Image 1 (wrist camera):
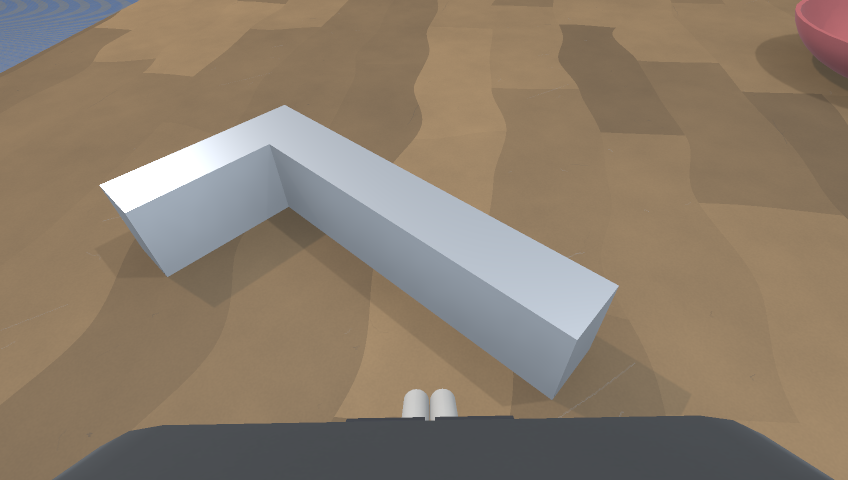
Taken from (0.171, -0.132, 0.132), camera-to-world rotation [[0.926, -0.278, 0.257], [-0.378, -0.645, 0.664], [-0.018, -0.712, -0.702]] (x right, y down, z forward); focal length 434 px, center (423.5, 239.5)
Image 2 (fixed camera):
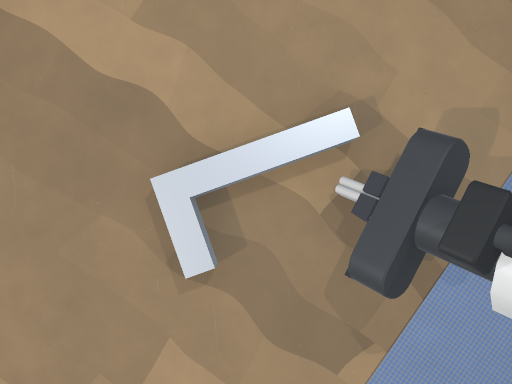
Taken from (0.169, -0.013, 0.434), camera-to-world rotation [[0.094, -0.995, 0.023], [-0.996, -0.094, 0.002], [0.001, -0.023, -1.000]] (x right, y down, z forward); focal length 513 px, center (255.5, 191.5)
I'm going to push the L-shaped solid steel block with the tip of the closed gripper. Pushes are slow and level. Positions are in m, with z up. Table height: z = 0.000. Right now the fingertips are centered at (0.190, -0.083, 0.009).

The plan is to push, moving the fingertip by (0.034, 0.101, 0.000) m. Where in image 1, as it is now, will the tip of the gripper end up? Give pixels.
(413, 186)

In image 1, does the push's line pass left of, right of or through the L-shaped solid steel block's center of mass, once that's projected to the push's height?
Right of it

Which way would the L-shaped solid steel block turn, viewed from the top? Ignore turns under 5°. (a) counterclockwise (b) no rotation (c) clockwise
a
